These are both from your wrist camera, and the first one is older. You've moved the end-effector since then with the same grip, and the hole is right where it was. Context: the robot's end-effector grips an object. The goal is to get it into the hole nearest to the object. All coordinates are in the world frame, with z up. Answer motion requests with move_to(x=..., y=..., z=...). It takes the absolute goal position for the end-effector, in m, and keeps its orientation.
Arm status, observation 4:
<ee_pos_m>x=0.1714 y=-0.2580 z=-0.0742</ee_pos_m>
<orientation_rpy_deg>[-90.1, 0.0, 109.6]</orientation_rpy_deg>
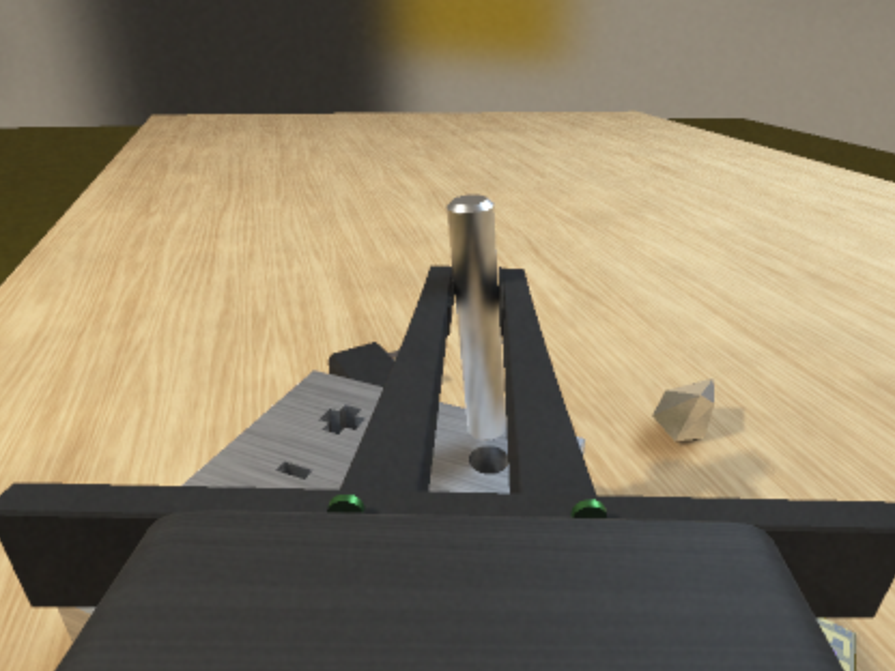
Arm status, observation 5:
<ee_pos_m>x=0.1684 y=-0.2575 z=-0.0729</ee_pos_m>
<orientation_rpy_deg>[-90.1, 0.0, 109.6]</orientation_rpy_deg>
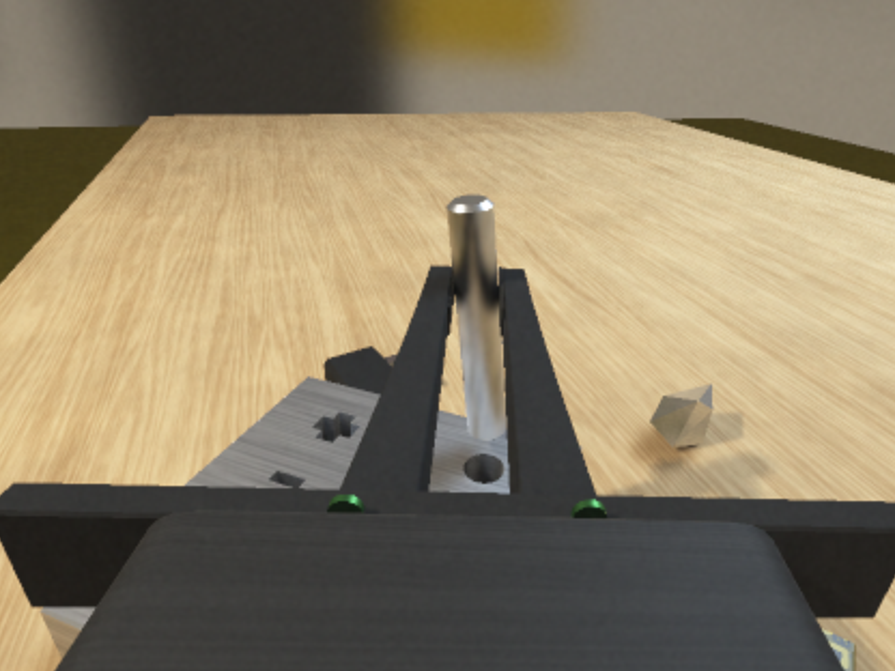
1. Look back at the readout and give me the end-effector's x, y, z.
x=0.1684 y=-0.2575 z=-0.0729

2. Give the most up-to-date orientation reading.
[-90.1, 0.0, 109.6]

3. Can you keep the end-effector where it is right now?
move_to(x=0.1684, y=-0.2575, z=-0.0729)

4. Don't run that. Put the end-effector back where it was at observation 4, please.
move_to(x=0.1714, y=-0.2580, z=-0.0742)
